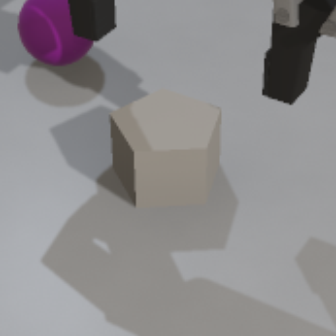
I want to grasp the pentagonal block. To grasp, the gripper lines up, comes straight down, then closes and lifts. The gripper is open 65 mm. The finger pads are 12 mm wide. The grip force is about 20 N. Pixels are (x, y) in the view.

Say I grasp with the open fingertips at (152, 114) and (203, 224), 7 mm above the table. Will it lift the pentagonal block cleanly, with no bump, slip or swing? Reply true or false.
true
